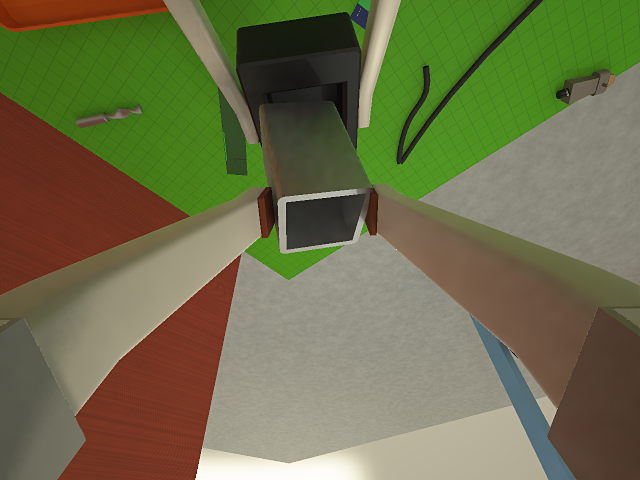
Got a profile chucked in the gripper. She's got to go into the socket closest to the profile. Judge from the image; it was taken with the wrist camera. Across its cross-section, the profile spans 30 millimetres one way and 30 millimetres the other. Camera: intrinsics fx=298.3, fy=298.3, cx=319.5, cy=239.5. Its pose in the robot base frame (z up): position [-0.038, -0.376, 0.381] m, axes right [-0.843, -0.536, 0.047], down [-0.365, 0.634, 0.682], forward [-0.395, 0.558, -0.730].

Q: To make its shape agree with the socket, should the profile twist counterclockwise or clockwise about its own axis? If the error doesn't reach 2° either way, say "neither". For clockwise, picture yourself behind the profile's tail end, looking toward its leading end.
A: Counterclockwise
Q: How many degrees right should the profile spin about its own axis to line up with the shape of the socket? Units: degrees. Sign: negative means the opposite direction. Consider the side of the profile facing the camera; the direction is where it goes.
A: -10
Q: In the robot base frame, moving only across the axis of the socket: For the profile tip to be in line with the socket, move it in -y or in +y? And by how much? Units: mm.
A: -y, 0.3 mm
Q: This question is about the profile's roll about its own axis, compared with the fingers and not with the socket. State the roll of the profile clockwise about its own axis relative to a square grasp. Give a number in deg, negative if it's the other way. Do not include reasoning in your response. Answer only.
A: 7
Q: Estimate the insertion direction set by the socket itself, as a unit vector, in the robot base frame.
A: [0.24, -0.23, -0.94]
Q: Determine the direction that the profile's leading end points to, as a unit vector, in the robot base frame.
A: [0.27, -0.08, -0.96]
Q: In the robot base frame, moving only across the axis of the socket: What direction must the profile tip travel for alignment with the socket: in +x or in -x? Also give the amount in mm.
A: -x, 7.3 mm
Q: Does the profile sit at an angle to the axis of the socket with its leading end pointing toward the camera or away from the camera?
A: Away
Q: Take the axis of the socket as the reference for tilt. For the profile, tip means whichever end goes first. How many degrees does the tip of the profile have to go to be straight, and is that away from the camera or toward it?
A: 6°, toward the camera
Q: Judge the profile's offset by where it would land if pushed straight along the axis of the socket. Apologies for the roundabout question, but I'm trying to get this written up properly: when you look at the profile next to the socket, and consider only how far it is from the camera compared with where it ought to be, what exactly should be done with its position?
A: Move it farther from the camera
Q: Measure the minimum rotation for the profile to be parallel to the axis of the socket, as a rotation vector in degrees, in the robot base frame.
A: [-8, 1, -2]
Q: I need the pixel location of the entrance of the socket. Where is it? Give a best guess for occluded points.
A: [308, 122]
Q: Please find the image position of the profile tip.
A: [296, 135]
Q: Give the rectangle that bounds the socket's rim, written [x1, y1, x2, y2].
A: [266, 85, 343, 152]
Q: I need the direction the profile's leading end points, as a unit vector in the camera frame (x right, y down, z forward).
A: [-0.23, -0.80, 0.55]
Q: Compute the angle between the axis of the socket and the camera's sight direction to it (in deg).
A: 41°
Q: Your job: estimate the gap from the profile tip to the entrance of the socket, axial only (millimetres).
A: 12.1 mm
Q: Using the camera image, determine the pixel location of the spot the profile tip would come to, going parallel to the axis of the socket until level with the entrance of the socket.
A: [294, 116]
